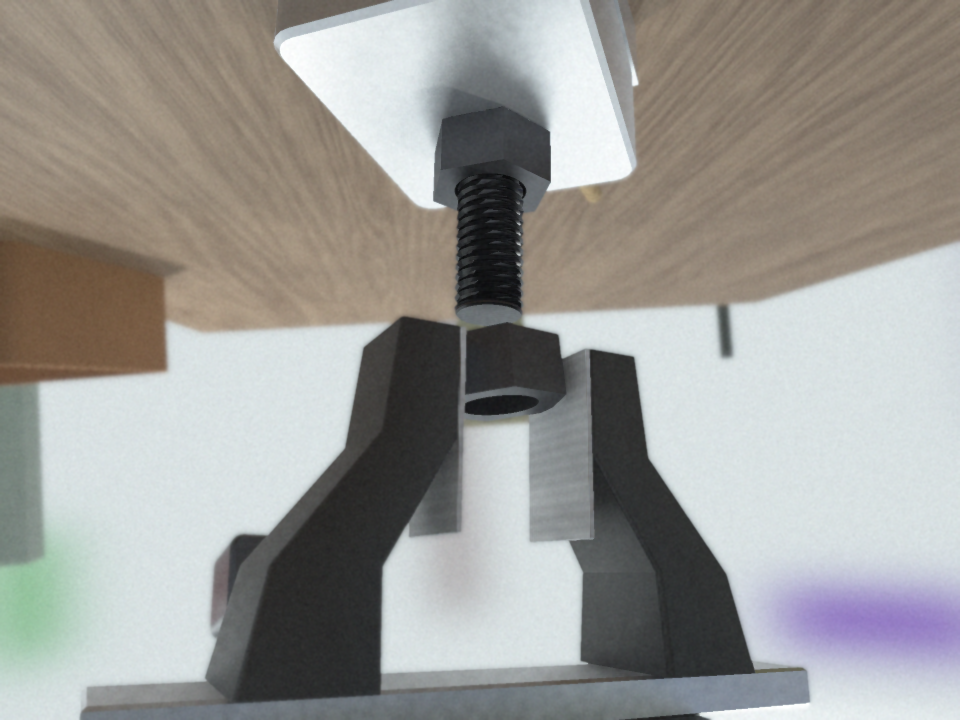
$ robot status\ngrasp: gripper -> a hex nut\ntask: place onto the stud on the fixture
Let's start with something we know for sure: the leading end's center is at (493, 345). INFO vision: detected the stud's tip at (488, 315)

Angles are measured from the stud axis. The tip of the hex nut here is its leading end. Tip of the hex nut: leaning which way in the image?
Left
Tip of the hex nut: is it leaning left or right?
Left.
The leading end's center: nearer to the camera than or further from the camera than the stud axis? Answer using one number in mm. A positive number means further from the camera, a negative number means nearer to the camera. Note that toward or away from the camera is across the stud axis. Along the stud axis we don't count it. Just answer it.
-2.1
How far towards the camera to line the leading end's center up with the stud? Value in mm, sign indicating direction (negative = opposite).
-2.1
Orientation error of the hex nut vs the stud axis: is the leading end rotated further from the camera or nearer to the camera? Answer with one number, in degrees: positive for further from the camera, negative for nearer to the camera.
+1
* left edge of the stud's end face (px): (454, 315)
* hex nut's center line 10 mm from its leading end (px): (499, 404)
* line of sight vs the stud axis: 70°
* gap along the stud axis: 5.9 mm
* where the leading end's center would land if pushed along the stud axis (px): (494, 311)
